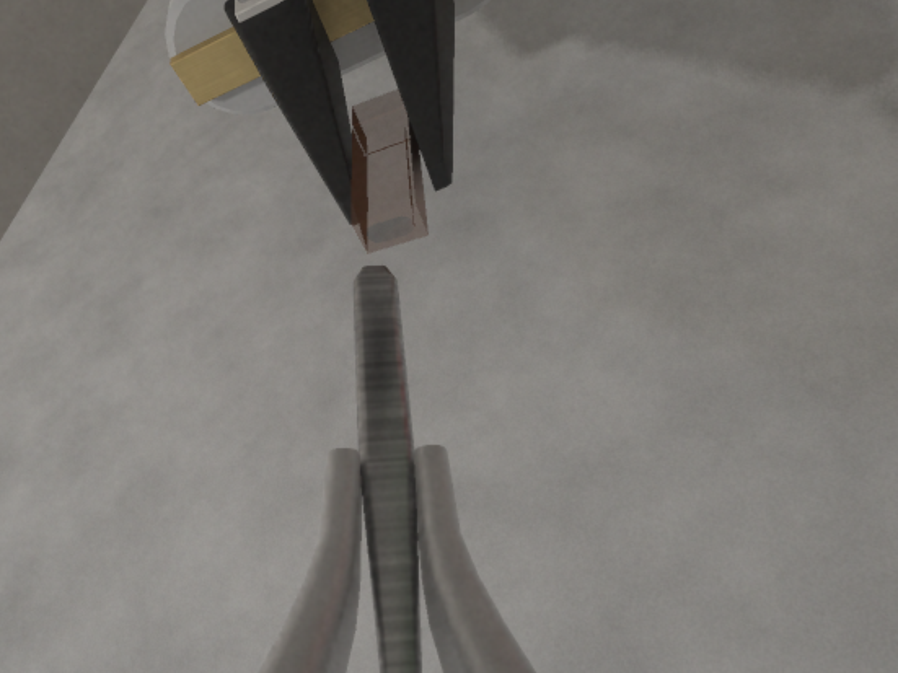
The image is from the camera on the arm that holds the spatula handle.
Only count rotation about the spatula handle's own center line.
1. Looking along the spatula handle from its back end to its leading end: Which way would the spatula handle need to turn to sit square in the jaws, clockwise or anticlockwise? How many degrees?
0.0°
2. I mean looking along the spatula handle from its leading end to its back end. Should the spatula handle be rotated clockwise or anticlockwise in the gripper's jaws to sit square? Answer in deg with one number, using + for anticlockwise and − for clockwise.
0.0
